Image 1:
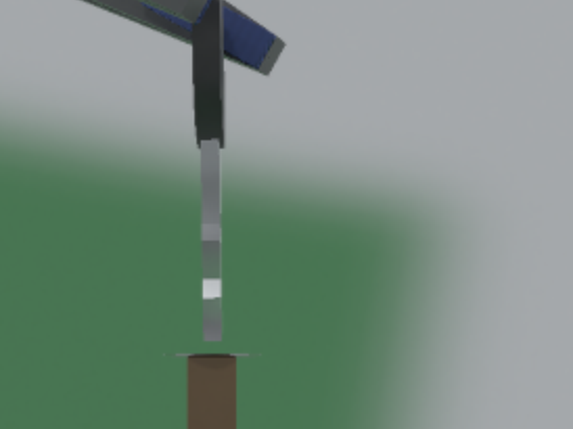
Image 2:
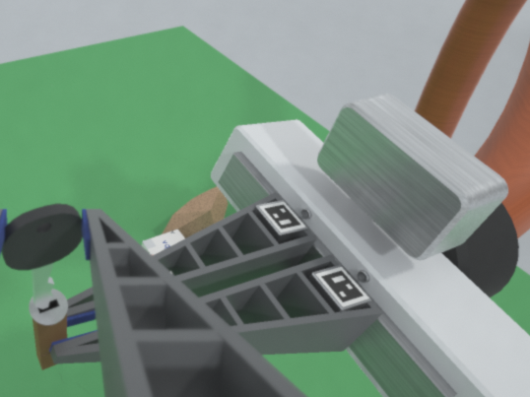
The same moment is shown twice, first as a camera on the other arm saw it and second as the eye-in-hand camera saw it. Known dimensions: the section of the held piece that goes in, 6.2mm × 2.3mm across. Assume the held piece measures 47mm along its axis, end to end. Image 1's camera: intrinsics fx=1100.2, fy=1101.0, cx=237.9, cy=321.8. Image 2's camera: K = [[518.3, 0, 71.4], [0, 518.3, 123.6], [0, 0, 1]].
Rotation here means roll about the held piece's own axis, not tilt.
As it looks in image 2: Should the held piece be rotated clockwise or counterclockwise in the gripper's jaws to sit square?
clockwise
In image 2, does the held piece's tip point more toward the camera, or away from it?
away
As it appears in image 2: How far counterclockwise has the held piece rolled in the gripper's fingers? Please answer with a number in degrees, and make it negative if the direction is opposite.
20.2
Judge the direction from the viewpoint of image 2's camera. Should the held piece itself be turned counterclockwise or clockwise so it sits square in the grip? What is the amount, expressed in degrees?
clockwise, 20.2°
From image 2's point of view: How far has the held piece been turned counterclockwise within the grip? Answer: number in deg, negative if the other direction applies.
20.2
